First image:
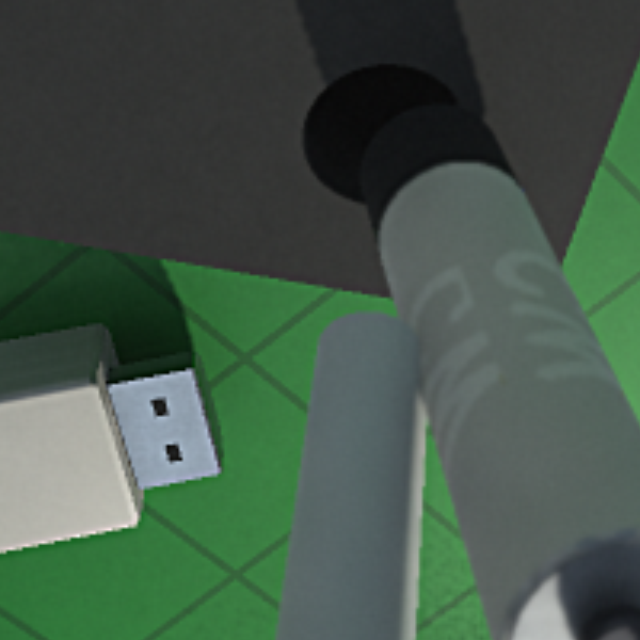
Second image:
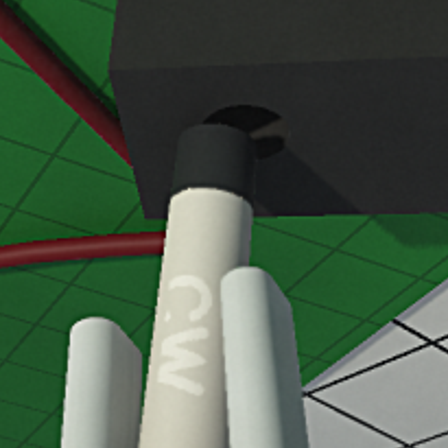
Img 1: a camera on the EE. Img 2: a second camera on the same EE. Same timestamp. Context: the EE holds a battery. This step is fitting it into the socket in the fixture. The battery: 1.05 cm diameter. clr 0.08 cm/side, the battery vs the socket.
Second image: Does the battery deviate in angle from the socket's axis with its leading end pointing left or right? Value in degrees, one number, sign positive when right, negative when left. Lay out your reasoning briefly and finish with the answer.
Leading end at (217, 142)
30 mm back along its center line: (193, 383)
If it were straight, that would be at (212, 370)
The difference has a component of 19.1 px left
At about 9.03 px/mm, that's 19.1 / 9.03 = 2.1 mm
Its tail end leans asin(2.1 / 30) = 4° that way, so its leading end points right
=> 4
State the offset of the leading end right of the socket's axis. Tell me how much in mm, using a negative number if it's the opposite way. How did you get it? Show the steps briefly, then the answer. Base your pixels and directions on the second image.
Leading end at (217, 142), socket at (245, 133)
Gap along the axis ≈ 1.8 mm
Pushed straight in, it lands at (218, 131)
Its miss has a component of 27.1 px left
Scale that way ≈ 7.46 px/mm
Offset = 27.1 / 7.46 = 3.6 mm
=> -3.6
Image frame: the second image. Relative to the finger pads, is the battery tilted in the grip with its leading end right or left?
Right
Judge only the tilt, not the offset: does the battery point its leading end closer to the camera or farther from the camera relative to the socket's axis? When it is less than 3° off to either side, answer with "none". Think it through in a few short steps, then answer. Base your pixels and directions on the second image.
If it were straight, the battery would be seen about 54° from end-on
It's seen about 61° from end-on
Its tail end leans 61 - 54 = 7° farther from the camera, so its leading end points closer to the camera
=> Closer
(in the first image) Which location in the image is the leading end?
(430, 167)
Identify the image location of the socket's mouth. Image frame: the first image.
(385, 136)
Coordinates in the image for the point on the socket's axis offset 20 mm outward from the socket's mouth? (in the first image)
(399, 316)
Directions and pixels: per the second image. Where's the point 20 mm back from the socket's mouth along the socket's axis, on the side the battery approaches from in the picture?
(245, 273)
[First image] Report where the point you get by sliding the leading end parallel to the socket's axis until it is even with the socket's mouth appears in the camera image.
(428, 154)
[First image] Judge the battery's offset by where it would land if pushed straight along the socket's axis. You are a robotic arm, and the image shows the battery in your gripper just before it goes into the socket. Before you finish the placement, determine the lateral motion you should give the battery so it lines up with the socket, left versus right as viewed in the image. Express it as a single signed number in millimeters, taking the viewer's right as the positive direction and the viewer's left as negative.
-3.1 mm
